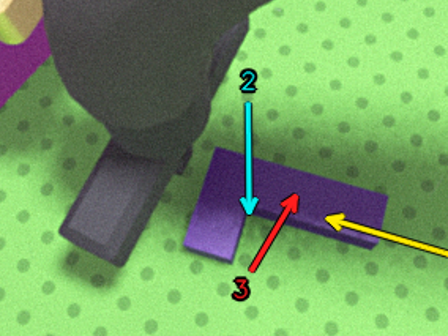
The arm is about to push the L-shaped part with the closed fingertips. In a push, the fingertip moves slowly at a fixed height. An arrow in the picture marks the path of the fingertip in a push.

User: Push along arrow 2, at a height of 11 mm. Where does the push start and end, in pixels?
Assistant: From (248, 104) to (249, 212)

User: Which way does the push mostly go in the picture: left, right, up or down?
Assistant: down

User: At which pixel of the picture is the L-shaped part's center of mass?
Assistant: (275, 205)

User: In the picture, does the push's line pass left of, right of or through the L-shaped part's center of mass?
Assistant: Left of it

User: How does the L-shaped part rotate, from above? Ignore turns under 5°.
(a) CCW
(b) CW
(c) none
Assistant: a
